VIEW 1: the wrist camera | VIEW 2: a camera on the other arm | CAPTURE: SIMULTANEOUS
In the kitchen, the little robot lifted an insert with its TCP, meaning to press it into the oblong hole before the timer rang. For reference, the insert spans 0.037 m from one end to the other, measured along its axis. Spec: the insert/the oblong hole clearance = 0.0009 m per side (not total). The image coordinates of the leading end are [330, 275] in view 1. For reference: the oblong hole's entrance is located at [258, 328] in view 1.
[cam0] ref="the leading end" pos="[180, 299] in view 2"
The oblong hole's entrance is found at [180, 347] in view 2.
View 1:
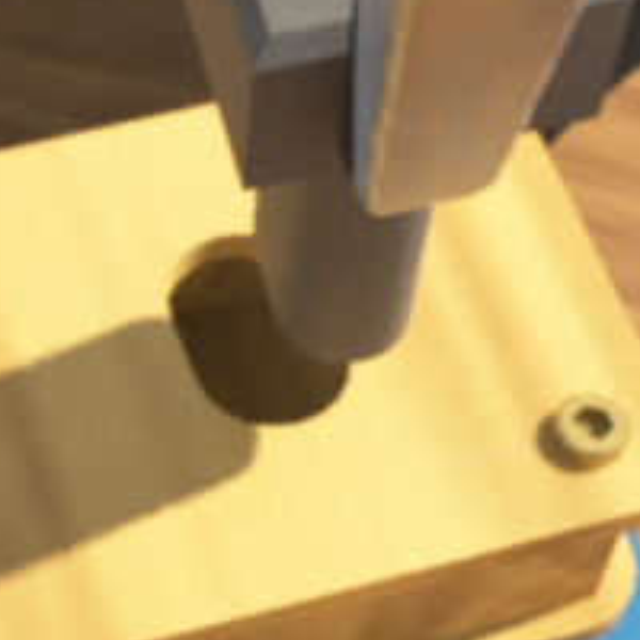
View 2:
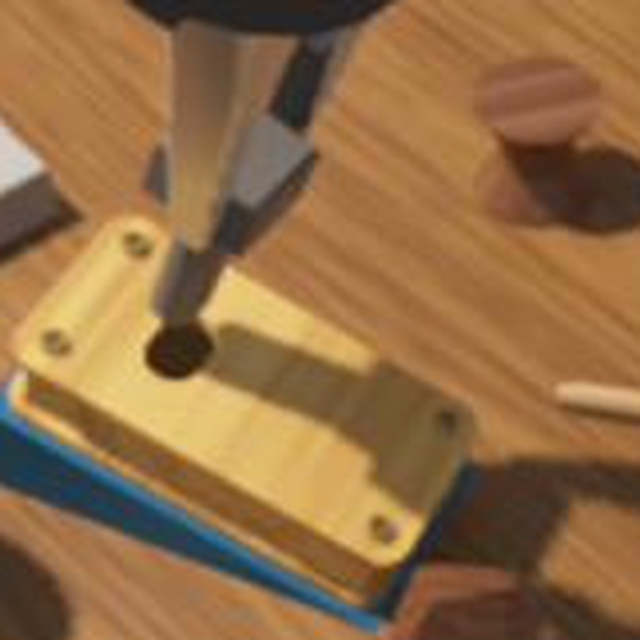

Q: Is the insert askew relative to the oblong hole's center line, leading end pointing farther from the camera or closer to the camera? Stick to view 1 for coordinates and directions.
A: farther
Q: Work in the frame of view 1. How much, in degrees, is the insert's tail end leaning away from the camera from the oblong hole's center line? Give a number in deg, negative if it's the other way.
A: -6.8
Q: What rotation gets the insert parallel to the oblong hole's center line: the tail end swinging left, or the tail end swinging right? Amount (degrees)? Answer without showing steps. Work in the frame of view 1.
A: 1.5° right
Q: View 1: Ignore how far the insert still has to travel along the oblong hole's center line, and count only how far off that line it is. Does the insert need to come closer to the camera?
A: No.
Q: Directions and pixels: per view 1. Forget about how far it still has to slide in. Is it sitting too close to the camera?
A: Yes
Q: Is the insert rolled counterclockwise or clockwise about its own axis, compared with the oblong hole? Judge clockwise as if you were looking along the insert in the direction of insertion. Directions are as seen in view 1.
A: clockwise
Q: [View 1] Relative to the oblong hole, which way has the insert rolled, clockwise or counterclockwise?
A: clockwise
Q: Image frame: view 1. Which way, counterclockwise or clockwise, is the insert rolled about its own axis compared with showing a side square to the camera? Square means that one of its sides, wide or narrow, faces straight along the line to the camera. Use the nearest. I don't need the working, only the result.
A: counterclockwise
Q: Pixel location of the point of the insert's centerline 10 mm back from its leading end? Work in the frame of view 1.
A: [344, 182]
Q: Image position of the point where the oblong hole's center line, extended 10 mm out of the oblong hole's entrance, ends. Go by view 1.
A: [275, 225]
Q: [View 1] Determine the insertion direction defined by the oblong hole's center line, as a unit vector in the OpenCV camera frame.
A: [-0.06, 0.50, 0.86]
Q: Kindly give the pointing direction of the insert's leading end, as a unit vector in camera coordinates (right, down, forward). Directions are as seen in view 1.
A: [-0.01, 0.40, 0.92]
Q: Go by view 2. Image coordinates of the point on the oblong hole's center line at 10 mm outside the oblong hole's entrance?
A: [188, 311]
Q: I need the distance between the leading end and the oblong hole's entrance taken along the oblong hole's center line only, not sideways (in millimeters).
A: 7.8
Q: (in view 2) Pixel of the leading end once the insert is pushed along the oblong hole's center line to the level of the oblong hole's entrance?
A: [174, 327]
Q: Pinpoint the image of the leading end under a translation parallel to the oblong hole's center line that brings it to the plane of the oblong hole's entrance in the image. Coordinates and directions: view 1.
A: [315, 353]
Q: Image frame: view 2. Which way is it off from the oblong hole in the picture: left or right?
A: Left
